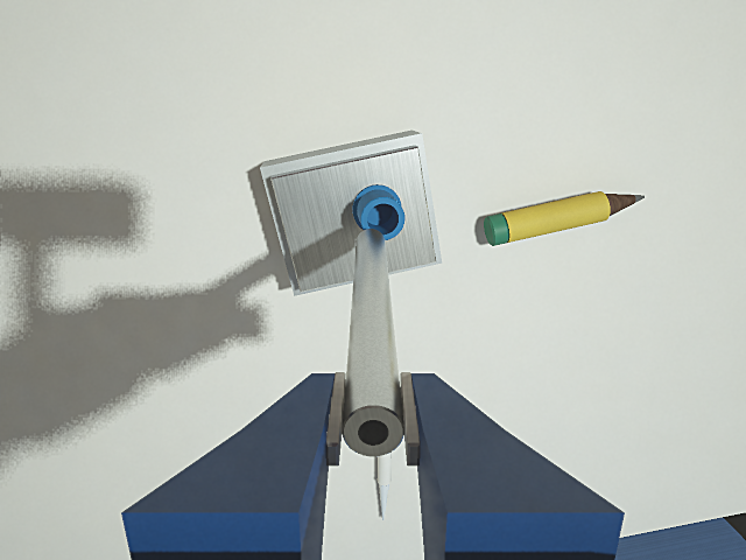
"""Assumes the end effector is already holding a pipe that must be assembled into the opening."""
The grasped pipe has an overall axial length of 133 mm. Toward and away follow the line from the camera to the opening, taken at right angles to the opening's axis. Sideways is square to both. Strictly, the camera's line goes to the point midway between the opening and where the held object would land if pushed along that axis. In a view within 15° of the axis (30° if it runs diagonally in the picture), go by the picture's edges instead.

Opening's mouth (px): [383, 219]
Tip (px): [370, 242]
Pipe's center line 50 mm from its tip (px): [371, 284]
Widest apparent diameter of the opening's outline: 32 px
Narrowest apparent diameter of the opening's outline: 31 px
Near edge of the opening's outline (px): [376, 205]
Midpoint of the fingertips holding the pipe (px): [372, 381]
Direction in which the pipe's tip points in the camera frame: [-0.01, -0.36, 0.93]
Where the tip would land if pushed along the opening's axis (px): [368, 238]
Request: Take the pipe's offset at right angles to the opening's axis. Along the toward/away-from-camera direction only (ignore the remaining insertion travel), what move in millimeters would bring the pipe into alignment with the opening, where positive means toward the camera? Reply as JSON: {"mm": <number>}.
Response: {"mm": 5.1}
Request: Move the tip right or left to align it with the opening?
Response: Right
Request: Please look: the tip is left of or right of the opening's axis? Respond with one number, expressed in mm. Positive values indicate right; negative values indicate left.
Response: -9.8
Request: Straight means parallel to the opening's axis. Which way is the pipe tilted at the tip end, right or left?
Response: Right
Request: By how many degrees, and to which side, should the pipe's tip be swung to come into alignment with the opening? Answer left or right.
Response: 6 degrees, left
